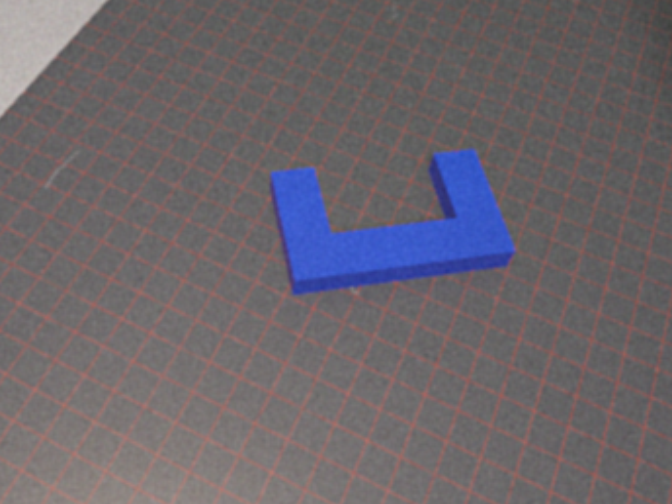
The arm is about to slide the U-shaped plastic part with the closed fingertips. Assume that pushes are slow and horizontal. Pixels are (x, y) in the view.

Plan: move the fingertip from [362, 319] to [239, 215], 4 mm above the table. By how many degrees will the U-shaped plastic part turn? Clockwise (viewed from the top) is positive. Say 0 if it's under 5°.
30
